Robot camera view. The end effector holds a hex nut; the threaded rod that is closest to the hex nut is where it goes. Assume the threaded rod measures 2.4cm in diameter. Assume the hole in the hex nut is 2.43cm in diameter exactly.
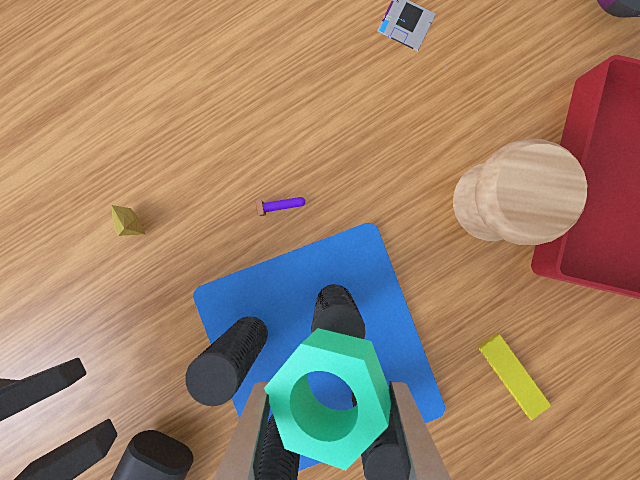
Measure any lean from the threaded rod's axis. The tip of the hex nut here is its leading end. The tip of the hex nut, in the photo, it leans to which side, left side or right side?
right

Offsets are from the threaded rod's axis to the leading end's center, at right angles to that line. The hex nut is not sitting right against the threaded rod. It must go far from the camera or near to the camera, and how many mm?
Near to the camera, by 17.0 mm.

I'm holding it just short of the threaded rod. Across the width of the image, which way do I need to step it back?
To the right.

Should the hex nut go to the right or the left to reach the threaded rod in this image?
The right

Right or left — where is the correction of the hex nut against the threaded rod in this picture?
Right
